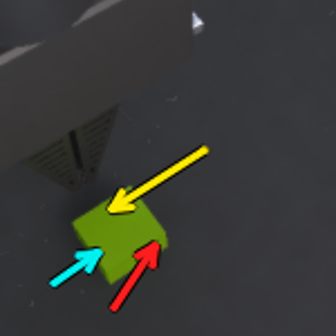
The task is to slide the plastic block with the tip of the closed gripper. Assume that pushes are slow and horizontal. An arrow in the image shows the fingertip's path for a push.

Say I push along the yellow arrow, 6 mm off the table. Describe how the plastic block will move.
It slides, and turns counterclockwise by about 40° (seen from above).
